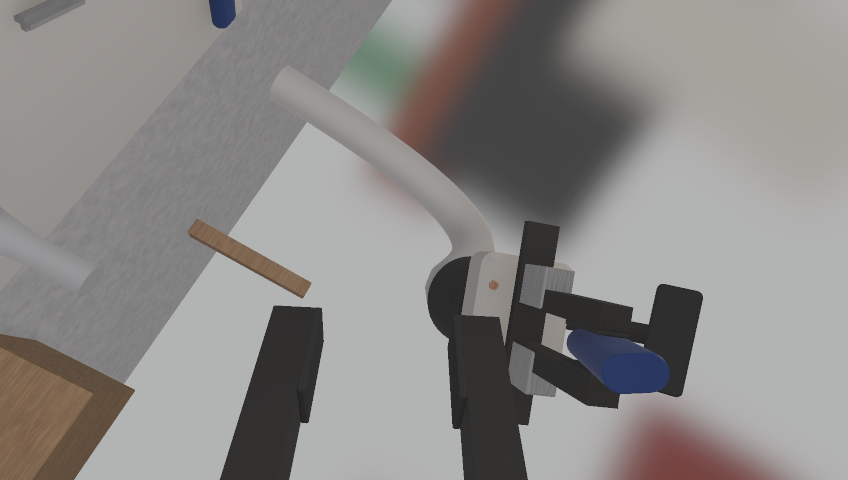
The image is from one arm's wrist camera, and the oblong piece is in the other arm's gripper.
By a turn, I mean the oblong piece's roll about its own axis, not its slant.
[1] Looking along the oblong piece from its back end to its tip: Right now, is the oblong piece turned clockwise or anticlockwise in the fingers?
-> Clockwise
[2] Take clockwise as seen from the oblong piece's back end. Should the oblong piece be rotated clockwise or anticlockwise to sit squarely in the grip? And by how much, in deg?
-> Anticlockwise, 13°
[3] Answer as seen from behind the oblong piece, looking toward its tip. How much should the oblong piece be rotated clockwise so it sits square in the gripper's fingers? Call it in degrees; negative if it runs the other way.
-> -13
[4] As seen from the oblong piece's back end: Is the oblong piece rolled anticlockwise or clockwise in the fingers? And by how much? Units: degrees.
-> Clockwise, 13°
